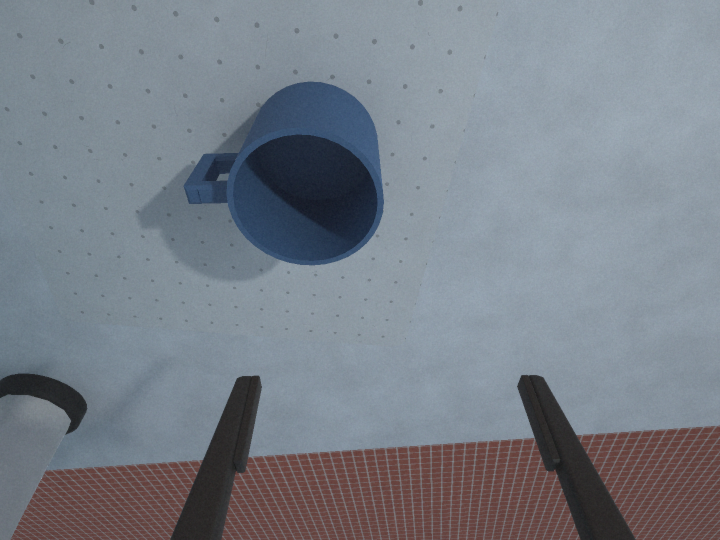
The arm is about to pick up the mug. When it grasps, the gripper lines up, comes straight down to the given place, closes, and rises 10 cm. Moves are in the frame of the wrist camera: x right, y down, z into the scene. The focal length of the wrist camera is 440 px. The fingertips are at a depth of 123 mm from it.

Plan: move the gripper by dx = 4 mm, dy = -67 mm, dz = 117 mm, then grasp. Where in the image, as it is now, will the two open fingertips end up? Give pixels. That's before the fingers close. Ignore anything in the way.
(316, 202) and (448, 203)

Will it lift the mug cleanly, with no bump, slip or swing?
No.

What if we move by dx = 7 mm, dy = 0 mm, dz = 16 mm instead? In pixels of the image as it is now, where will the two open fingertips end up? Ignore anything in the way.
(295, 367) and (522, 367)

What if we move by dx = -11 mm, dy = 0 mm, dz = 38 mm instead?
(253, 354) and (450, 354)

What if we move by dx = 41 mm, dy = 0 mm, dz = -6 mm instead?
(411, 385) and (680, 385)

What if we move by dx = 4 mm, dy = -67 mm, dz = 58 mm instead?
(302, 181) and (477, 181)
